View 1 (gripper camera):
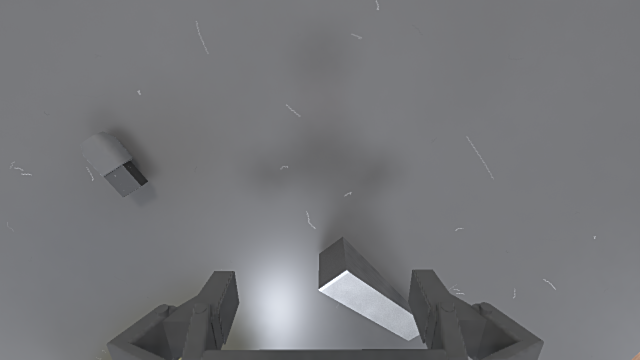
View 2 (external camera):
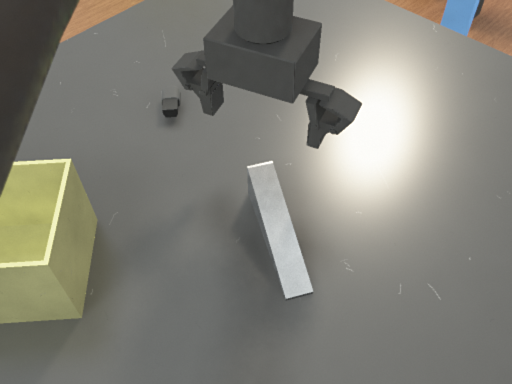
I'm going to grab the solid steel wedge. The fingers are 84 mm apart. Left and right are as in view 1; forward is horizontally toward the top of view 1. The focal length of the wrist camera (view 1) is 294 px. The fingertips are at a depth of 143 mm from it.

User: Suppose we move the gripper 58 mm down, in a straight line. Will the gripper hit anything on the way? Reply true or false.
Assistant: false
